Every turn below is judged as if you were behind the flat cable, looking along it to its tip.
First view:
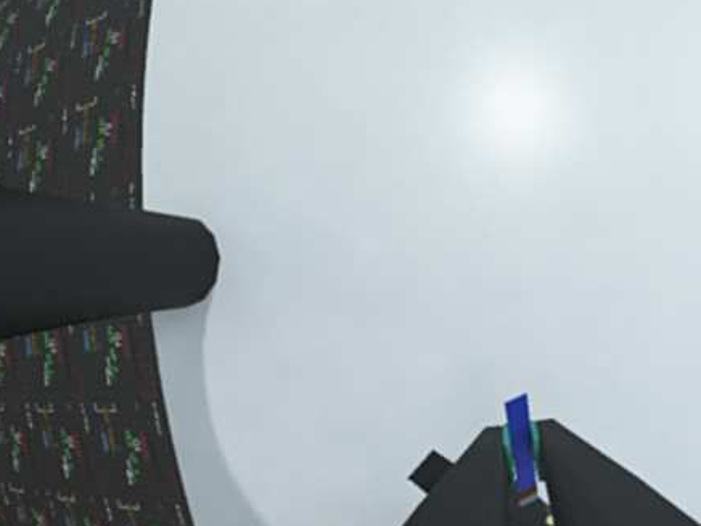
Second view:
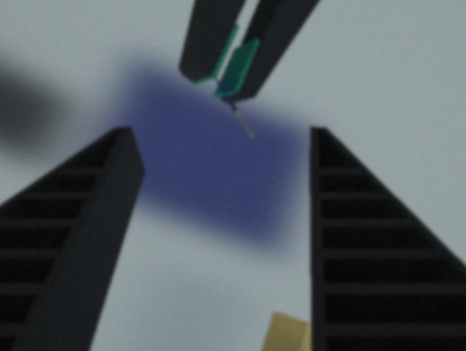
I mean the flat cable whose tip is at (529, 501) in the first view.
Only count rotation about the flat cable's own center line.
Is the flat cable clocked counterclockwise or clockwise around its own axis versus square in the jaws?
Counterclockwise

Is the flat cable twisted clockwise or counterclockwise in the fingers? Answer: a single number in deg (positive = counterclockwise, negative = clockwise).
+22.7
